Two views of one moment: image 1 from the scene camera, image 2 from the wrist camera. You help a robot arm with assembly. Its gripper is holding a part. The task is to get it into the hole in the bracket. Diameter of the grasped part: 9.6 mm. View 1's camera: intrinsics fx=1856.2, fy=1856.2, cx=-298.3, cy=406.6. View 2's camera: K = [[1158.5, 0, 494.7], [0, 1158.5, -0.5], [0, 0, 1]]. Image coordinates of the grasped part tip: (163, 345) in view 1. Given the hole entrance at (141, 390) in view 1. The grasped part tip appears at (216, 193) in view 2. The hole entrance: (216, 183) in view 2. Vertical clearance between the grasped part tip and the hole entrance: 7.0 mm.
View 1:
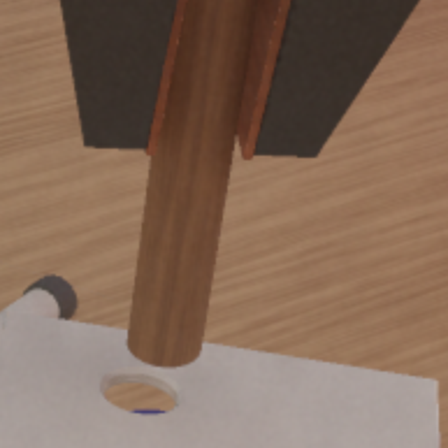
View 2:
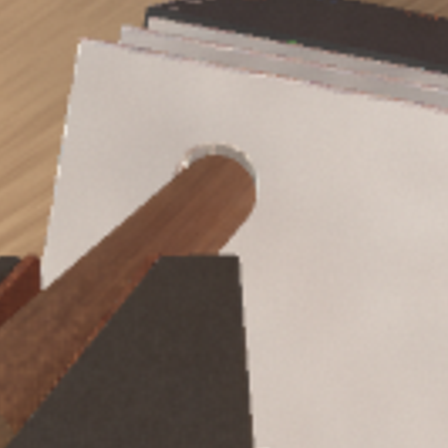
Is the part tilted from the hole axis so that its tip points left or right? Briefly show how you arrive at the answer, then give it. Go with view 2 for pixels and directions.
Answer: Tip at (216, 193)
50 mm back along its center line: (21, 390)
If it were straight, that would be at (46, 349)
The difference has a component of 26.7 px left
At about 12.73 px/mm, that's 26.7 / 12.73 = 2.1 mm
Its rear end leans asin(2.1 / 50) = 2° that way, so its tip points right
So: Right
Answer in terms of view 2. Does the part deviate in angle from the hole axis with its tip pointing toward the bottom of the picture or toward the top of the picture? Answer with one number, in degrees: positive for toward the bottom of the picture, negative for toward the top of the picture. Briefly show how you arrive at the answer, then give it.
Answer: Tip at (216, 193)
50 mm back along its center line: (21, 390)
If it were straight, that would be at (46, 349)
The difference has a component of 41.5 px toward the bottom of the picture
At about 12.52 px/mm, that's 41.5 / 12.52 = 3.3 mm
Its rear end leans asin(3.3 / 50) = 4° that way, so its tip points toward the top of the picture
So: -4
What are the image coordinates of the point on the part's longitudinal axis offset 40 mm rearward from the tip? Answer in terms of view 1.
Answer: (203, 75)
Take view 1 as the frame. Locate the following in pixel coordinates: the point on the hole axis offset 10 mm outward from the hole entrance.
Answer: (152, 327)
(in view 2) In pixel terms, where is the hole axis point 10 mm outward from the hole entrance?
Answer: (193, 203)
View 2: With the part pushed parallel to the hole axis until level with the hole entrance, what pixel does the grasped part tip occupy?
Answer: (231, 179)
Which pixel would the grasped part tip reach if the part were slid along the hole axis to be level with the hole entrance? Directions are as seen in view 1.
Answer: (155, 389)
